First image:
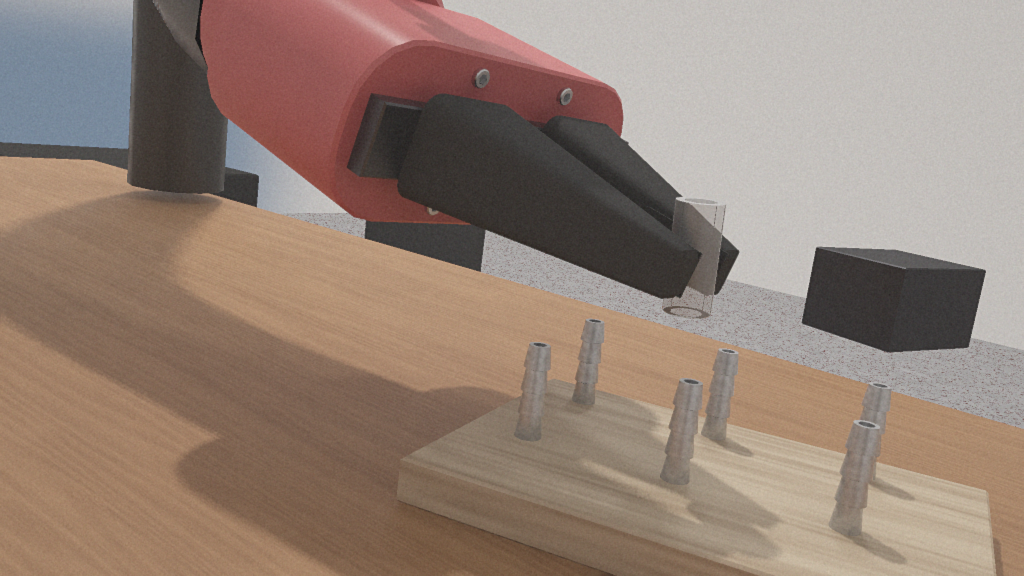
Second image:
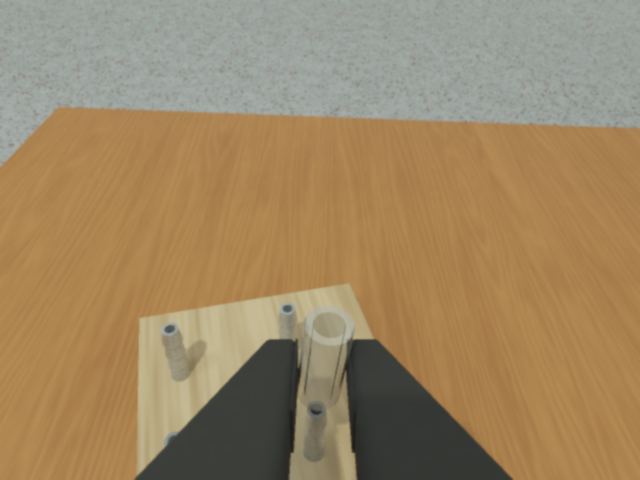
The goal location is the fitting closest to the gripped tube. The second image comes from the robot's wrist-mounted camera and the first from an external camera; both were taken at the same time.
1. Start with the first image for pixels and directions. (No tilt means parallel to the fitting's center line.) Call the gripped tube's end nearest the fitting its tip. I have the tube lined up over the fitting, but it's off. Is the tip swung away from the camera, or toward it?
Away from the camera.
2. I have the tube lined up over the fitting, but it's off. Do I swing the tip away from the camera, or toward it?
Toward the camera.
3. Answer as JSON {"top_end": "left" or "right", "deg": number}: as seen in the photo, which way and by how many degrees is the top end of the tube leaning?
{"top_end": "left", "deg": 2}
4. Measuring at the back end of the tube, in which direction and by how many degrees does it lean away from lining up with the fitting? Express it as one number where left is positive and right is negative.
+2°
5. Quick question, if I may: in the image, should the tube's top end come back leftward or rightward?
It should come back 2° rightward.
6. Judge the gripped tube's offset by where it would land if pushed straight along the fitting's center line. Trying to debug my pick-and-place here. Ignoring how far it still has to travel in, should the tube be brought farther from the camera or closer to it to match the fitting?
Closer
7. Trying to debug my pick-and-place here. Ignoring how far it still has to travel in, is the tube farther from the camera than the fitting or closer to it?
Farther
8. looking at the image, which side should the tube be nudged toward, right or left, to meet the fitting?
right
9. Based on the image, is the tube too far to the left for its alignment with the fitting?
Yes
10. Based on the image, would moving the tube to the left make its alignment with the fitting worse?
Yes
